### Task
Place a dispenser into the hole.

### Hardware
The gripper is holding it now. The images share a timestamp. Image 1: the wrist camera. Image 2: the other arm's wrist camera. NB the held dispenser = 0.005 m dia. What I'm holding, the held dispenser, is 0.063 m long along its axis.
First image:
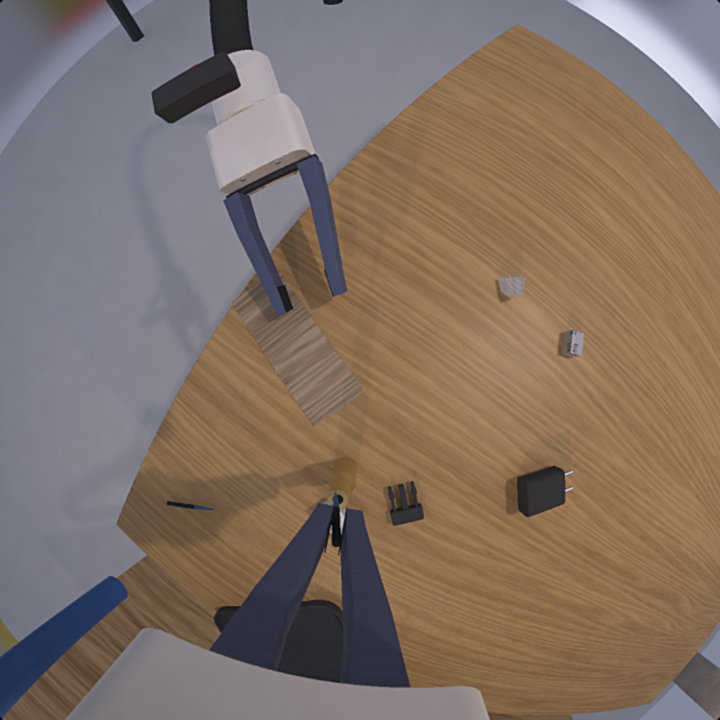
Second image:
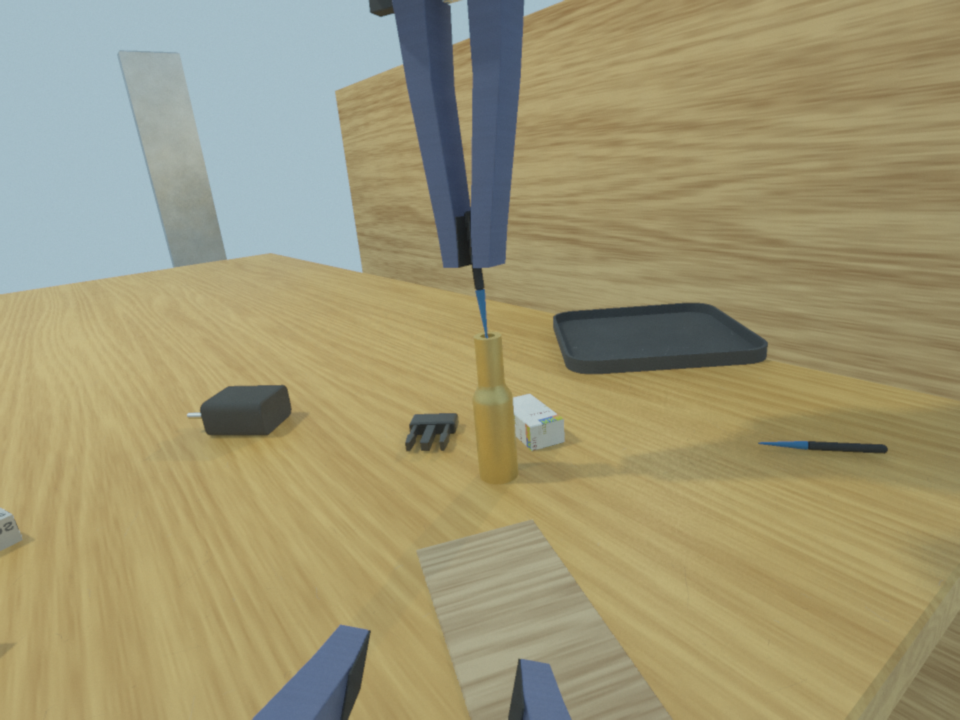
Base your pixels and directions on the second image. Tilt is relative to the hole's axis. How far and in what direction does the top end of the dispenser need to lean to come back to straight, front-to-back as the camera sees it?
7° toward the camera
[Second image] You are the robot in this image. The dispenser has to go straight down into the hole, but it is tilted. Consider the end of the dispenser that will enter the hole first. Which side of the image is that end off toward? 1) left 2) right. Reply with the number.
2
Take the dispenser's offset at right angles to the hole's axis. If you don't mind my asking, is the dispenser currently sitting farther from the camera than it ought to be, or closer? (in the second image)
closer
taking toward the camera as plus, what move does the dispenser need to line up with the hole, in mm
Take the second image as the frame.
-5.5 mm
